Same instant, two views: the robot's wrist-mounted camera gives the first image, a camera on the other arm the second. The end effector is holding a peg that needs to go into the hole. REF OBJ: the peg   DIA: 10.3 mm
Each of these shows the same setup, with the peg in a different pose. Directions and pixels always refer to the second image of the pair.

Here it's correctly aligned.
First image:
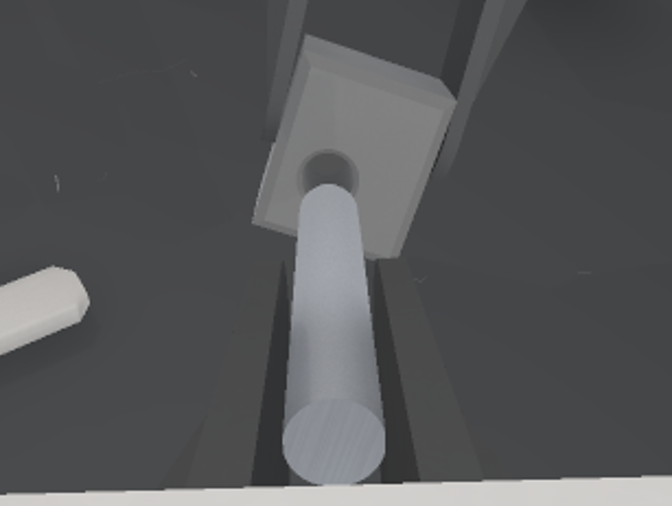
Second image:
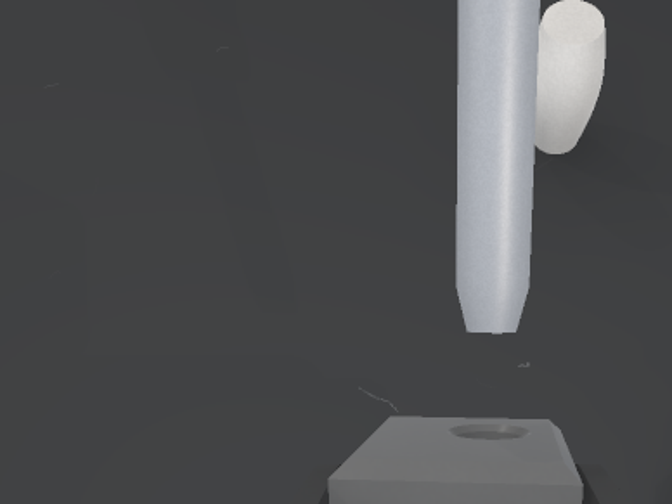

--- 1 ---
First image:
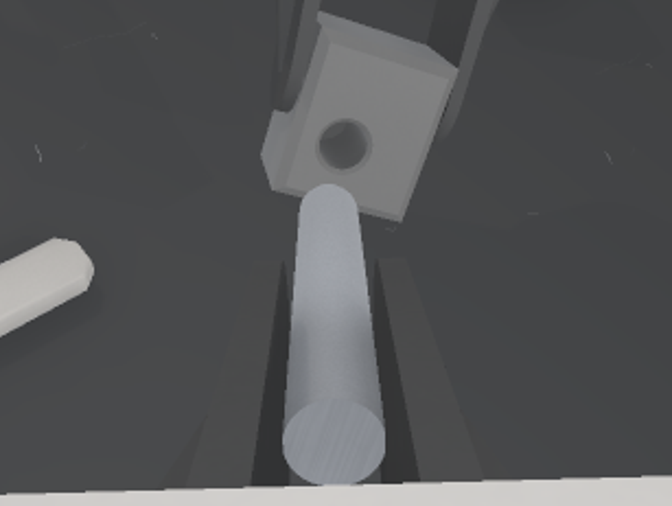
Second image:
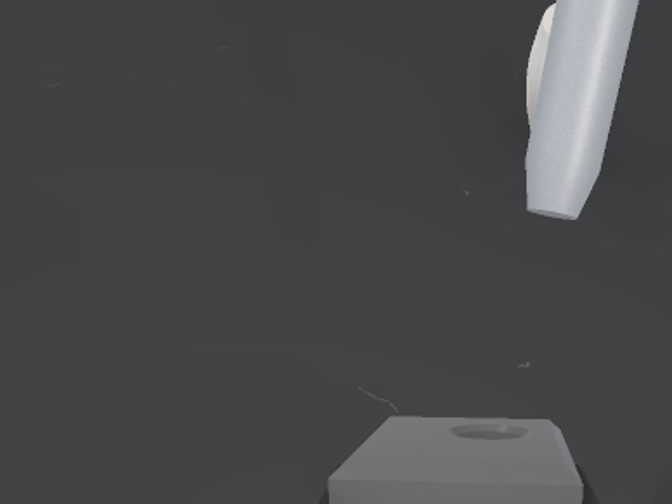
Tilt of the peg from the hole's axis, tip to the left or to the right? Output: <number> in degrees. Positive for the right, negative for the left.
-10

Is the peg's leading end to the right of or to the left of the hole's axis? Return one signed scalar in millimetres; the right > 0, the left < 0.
8.1

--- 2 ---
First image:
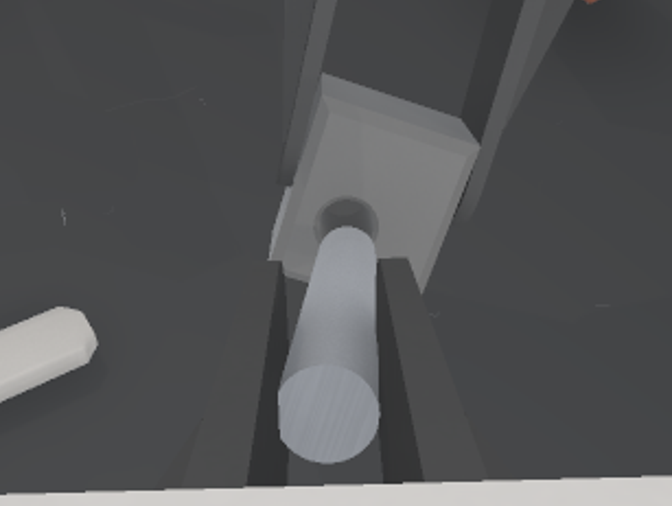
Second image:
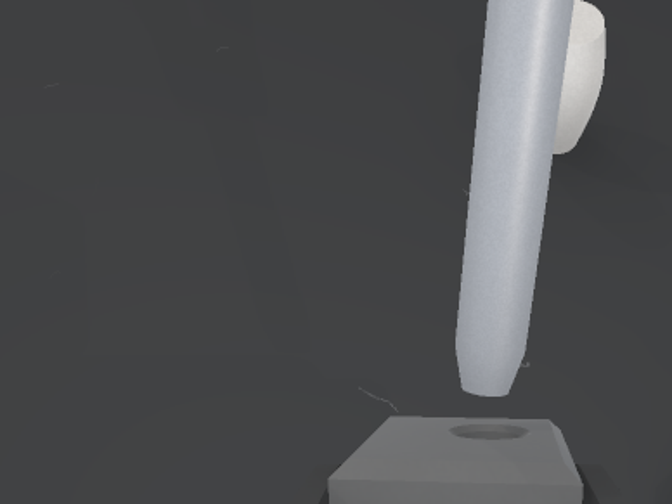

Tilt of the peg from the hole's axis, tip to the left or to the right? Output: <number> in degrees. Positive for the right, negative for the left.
-5

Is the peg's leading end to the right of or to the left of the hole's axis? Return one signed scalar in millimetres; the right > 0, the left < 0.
-0.8

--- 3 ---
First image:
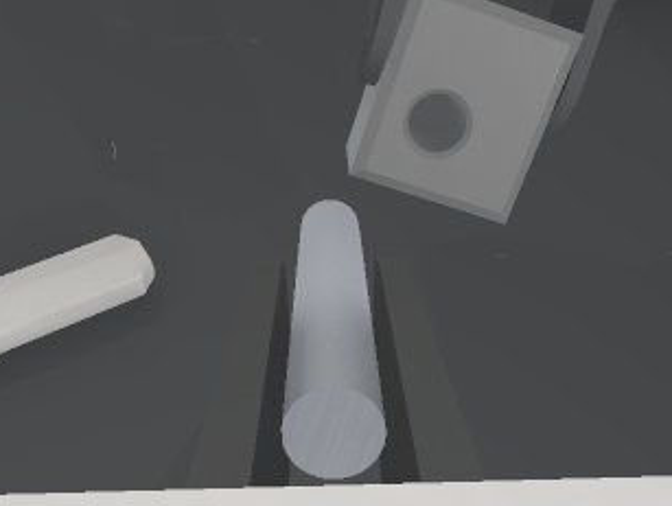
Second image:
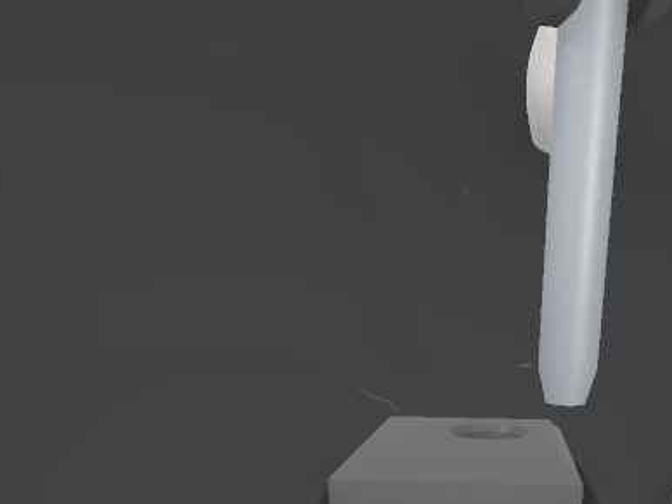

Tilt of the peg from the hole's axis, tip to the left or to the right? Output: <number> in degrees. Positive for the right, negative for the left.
-1

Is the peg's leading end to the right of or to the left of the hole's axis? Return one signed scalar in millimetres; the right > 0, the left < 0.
12.2
